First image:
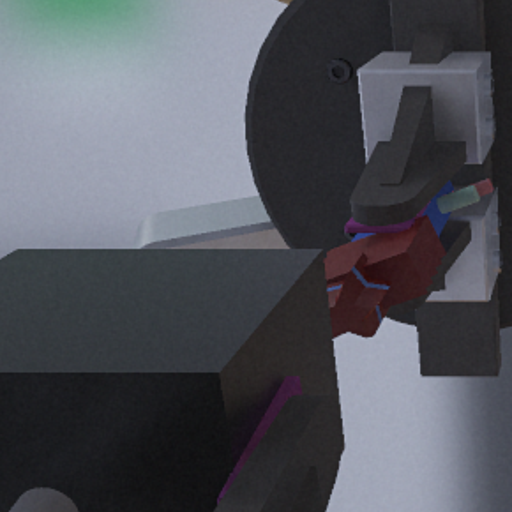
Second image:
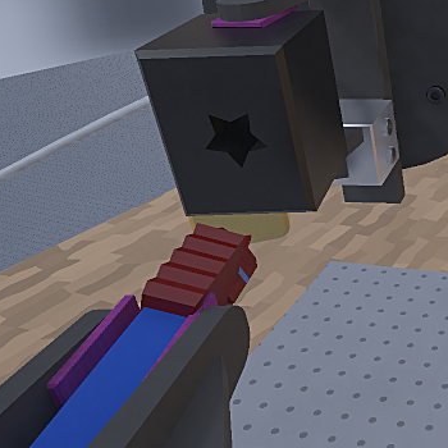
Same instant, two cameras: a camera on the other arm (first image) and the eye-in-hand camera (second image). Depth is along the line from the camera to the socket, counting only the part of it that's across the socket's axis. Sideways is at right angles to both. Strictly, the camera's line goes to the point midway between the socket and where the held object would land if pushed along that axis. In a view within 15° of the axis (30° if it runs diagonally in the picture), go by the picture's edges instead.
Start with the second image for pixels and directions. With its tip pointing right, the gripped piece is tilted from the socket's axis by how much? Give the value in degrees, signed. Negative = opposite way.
0

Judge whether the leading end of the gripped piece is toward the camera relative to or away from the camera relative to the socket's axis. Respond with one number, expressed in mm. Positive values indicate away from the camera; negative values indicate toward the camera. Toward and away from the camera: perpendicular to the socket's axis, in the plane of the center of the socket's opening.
5

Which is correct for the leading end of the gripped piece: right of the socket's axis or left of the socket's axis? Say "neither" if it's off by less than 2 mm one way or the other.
right

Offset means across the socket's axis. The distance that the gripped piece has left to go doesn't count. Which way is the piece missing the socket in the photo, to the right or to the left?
It's missing it to the right.

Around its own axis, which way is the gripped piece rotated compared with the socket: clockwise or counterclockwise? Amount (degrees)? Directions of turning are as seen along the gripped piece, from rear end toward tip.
clockwise, 21 degrees

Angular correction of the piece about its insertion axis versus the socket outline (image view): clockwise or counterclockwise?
counterclockwise
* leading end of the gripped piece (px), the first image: (345, 317)
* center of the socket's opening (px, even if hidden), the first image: (194, 355)
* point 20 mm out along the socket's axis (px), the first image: (267, 276)
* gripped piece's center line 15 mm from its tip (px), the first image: (377, 267)
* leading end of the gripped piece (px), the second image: (234, 246)
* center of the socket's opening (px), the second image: (234, 138)
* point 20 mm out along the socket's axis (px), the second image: (176, 199)
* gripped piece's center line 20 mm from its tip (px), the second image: (168, 338)
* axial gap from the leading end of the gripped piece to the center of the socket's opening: 16 mm
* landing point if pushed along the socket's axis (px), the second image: (270, 194)
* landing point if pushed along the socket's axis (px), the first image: (301, 386)
